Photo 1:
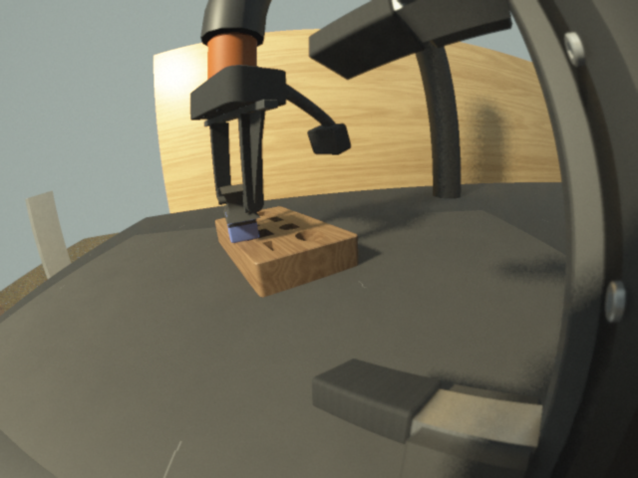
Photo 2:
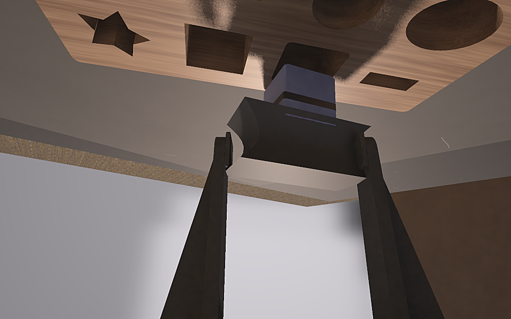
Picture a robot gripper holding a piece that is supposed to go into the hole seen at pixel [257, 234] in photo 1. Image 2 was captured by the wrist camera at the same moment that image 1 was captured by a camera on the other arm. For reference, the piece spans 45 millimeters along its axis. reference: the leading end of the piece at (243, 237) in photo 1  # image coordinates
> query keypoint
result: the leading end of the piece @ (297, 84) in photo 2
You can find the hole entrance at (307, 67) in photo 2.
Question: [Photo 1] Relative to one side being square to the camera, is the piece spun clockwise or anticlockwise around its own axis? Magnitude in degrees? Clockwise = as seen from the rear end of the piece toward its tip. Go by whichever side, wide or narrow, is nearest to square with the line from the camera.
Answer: anticlockwise, 4°
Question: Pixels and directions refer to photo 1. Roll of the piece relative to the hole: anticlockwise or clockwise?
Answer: clockwise
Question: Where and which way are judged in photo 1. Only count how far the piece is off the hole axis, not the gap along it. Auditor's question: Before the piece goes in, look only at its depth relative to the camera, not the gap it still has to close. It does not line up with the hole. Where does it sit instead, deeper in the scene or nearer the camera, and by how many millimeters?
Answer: Nearer the camera, 3.0 mm
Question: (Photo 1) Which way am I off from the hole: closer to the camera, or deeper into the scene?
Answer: Closer to the camera.
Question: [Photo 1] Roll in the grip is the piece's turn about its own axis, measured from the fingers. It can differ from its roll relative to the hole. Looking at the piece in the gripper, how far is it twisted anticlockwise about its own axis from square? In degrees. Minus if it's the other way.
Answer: -20
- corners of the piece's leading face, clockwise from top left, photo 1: (230, 236), (254, 231), (258, 238), (232, 243)
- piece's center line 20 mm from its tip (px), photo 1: (240, 215)
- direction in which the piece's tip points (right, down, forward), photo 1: [0.08, 0.94, 0.32]
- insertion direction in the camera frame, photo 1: [0.08, 0.94, 0.32]
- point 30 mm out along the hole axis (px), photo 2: (308, 131)
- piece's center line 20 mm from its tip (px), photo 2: (297, 122)
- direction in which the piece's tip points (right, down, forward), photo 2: [0.06, -0.95, 0.31]
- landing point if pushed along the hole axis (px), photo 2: (297, 83)
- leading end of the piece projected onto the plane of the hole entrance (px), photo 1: (243, 237)
